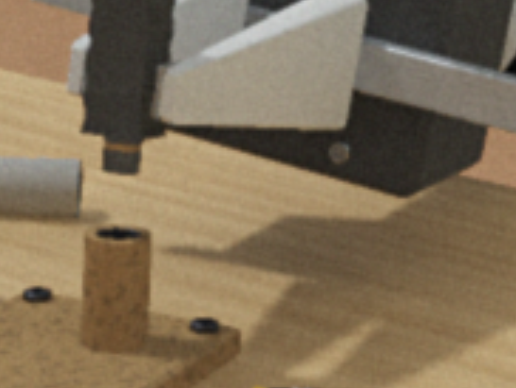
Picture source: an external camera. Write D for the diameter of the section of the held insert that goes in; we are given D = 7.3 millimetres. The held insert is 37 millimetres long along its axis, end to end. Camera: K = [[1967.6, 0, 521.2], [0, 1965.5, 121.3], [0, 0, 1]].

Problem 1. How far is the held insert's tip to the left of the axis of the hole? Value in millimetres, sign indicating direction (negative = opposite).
0.0
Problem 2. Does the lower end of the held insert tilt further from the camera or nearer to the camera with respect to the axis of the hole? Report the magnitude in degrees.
Nearer, 6°
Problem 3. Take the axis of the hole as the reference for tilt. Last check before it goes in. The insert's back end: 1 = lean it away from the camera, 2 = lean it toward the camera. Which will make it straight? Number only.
2
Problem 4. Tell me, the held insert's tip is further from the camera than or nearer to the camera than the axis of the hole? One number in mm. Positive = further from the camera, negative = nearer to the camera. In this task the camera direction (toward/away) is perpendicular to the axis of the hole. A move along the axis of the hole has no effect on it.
0.1
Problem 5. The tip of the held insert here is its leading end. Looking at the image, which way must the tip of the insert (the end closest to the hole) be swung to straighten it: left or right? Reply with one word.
right
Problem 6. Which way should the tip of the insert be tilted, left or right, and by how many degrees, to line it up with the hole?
Right, 2 degrees
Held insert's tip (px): [120, 172]
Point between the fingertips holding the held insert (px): [121, 83]
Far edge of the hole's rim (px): [118, 227]
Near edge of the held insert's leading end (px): [120, 175]
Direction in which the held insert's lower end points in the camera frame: [-0.10, 0.99, 0.11]
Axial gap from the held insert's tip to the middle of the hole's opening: 12.1 mm
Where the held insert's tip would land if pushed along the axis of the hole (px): [118, 233]
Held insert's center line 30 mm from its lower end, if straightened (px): [126, 16]
